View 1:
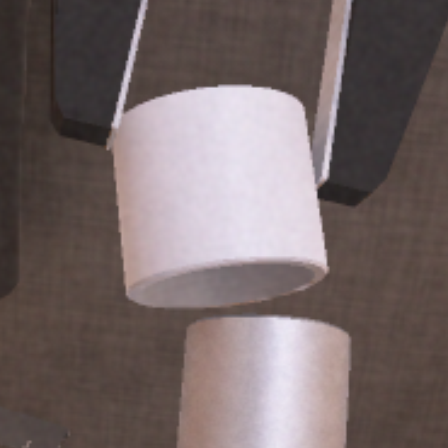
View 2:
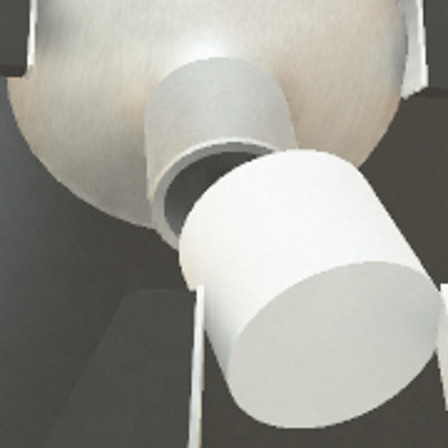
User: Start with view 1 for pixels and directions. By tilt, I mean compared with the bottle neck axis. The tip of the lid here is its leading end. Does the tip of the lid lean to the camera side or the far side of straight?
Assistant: It leans to the far side, by 2°.
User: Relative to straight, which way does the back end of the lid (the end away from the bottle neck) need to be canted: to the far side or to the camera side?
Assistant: Far side
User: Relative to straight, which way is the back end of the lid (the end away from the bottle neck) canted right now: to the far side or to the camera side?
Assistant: Camera side
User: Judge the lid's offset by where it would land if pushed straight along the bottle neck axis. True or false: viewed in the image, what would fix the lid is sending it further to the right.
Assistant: True
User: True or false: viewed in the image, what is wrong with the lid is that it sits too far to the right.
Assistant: False
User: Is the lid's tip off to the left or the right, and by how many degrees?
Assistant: The right, 10°
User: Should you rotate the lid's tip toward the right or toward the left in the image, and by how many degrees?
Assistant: Toward the left, 10°
